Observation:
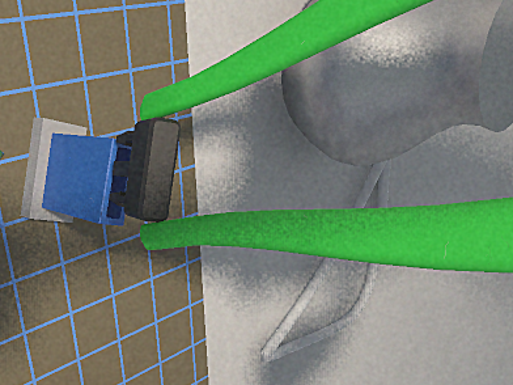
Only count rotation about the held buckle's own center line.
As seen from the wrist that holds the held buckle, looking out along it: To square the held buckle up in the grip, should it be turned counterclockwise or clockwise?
Counterclockwise

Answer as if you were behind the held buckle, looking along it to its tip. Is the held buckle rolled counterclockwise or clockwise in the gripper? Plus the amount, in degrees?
Clockwise, 3.5°
